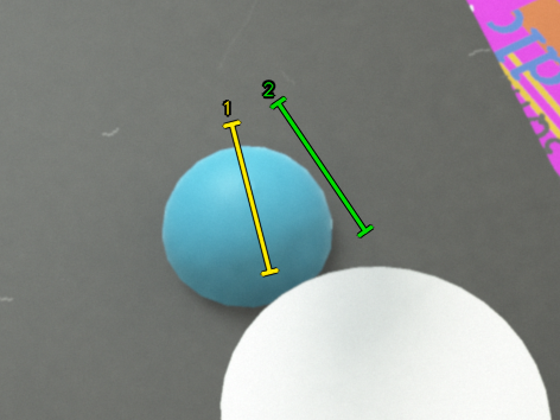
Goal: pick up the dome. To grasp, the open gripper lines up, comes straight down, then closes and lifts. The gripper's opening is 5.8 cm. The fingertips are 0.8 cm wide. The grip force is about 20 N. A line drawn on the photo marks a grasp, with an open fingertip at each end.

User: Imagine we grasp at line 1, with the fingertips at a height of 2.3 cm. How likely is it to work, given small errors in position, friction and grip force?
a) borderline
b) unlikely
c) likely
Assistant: b
